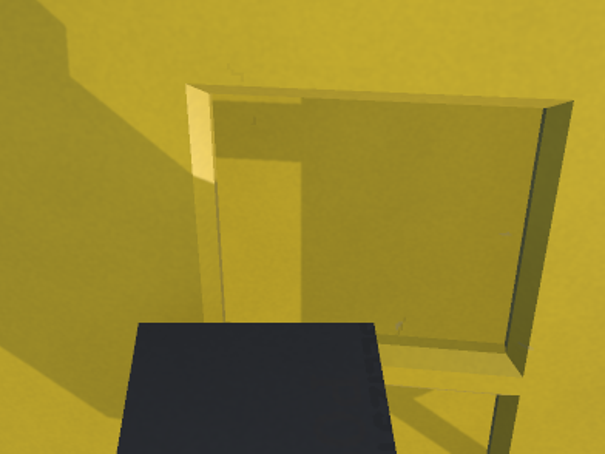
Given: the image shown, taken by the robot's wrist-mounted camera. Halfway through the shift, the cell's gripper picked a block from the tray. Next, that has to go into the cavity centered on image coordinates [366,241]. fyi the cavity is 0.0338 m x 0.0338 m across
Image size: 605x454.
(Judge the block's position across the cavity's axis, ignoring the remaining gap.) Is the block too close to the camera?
No.
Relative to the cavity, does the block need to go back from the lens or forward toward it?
Forward toward the lens, 25.7 mm.
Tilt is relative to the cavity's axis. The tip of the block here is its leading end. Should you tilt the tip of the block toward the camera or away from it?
toward
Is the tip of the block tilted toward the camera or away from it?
away
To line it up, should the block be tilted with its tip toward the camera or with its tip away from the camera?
Tilt it 2° with its tip toward the camera.
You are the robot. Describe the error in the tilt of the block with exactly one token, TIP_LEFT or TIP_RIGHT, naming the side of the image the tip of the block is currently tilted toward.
TIP_LEFT
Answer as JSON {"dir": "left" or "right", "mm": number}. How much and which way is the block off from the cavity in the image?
{"dir": "left", "mm": 10.7}
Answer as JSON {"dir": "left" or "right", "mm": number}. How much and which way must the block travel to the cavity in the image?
{"dir": "right", "mm": 10.7}
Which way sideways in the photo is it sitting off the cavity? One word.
left
